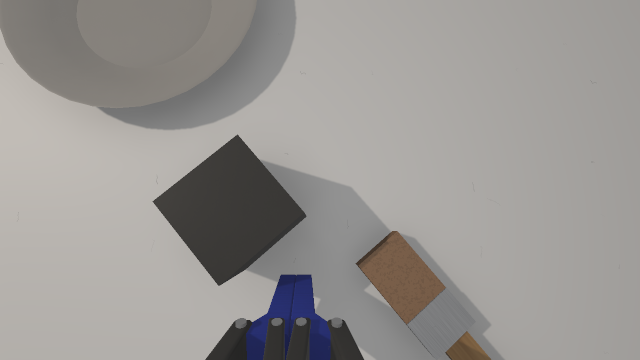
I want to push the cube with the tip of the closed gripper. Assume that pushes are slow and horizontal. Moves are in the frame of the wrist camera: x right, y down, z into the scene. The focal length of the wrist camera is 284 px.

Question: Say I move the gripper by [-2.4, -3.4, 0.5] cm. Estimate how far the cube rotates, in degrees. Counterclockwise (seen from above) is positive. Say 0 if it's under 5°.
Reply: 0
